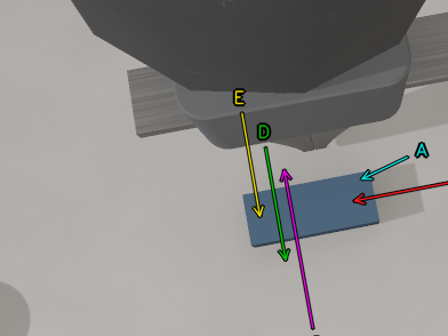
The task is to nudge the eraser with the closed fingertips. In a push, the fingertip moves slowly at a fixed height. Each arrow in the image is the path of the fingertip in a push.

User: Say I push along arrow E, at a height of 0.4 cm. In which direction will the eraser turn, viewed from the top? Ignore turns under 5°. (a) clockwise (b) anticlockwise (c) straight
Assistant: b
